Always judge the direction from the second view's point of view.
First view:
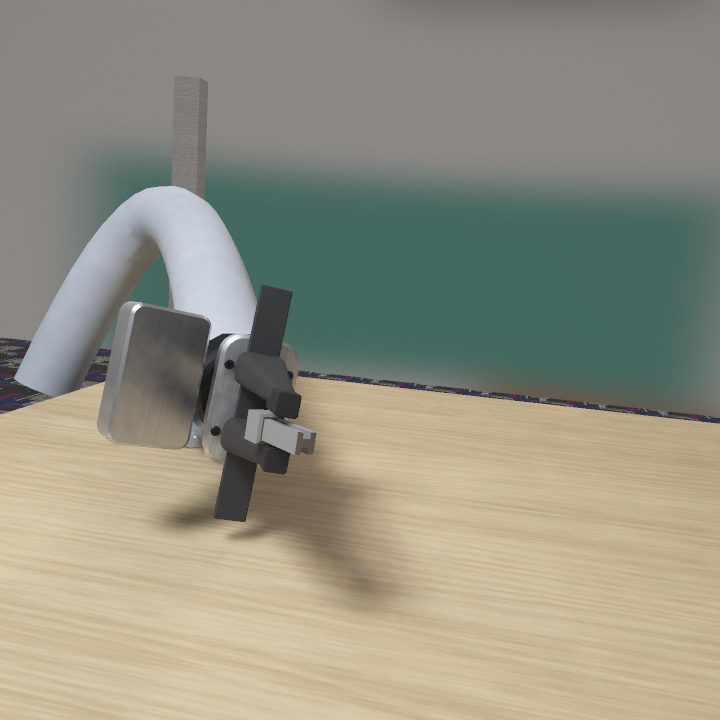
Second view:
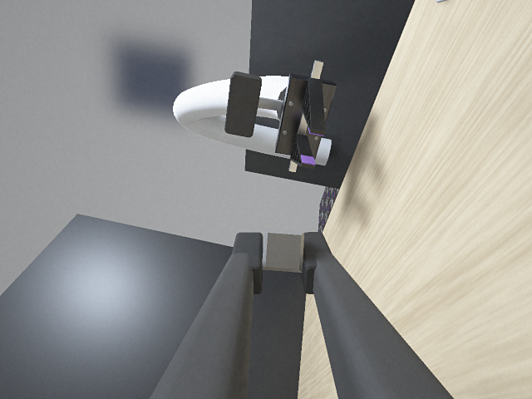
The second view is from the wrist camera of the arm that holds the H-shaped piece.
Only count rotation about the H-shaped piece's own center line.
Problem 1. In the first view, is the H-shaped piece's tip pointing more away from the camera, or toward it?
toward
